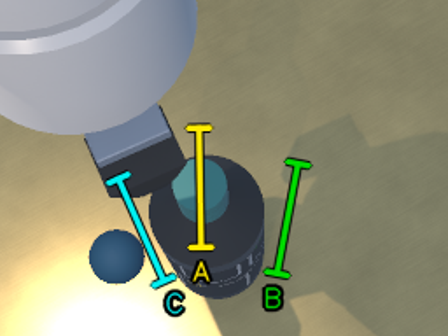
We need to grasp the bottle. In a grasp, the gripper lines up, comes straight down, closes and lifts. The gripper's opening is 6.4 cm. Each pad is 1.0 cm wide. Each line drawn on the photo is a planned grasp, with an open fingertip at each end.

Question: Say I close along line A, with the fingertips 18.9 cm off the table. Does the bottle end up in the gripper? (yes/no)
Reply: yes
